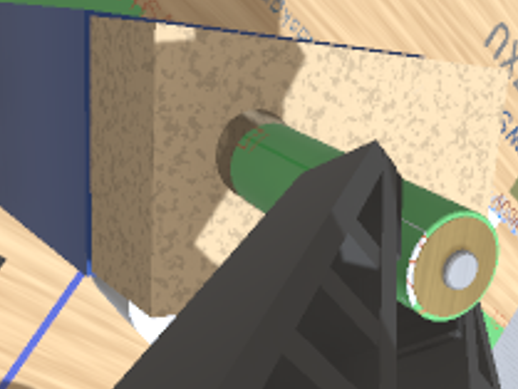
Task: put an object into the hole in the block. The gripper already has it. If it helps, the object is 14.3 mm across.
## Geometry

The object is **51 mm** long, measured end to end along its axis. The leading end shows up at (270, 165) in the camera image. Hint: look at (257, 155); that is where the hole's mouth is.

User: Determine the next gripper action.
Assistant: Tilt the object's back end 5 degrees up in the image, pivoting on its leading end. Move the object 1.0 mm up in the image and 1.5 mm away from the camera. Then guide it straight in.
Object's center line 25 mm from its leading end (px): (348, 209)
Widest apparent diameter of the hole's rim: 90 px
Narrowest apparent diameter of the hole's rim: 80 px
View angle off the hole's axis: 30 degrees
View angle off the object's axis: 30 degrees
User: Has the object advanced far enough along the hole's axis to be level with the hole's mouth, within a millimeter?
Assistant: No
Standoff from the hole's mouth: 7.5 mm
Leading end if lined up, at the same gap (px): (279, 162)
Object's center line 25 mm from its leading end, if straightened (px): (356, 195)
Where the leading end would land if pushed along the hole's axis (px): (248, 158)
